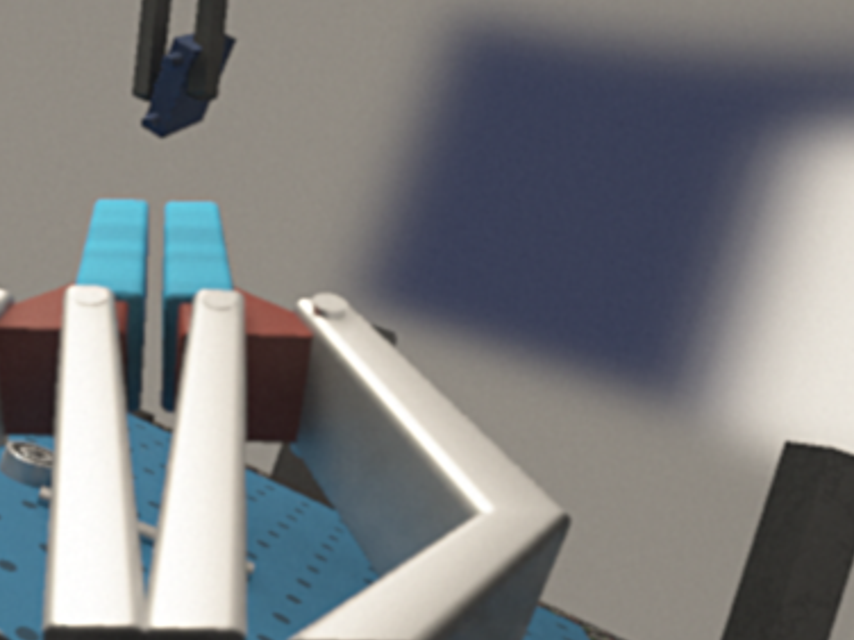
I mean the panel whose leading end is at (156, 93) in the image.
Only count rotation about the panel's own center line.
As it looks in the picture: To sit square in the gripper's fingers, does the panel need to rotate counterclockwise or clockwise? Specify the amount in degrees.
Counterclockwise, 31 deg
